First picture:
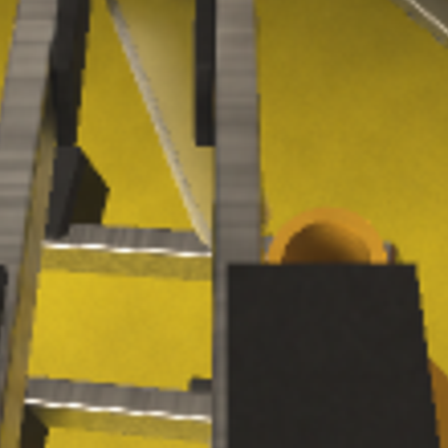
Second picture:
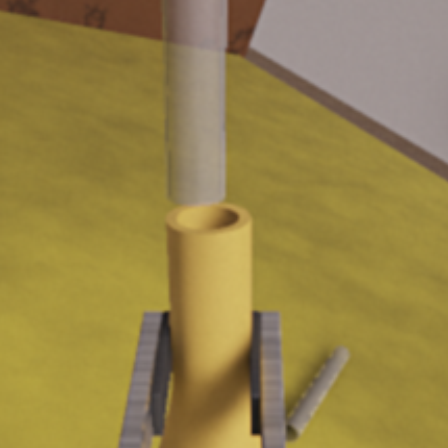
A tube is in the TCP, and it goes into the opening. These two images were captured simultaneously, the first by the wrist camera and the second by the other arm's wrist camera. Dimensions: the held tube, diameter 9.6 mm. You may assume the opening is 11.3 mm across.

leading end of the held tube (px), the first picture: (231, 214)
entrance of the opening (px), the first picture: (325, 263)
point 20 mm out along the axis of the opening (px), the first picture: (302, 190)
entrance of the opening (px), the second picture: (208, 217)
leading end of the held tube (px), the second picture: (195, 196)
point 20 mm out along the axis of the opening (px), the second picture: (205, 107)
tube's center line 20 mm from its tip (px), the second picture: (194, 73)
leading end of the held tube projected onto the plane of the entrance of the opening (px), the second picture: (196, 242)
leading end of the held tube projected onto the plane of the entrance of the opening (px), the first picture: (243, 243)
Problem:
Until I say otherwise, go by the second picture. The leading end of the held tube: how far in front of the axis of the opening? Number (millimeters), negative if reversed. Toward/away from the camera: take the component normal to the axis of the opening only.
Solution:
10.6
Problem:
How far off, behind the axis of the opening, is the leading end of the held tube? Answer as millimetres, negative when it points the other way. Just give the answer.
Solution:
-10.6
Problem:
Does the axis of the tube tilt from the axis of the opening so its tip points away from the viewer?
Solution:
no
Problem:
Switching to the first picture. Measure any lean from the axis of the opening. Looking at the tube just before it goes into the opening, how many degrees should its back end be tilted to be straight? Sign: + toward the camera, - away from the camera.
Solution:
-1.8°
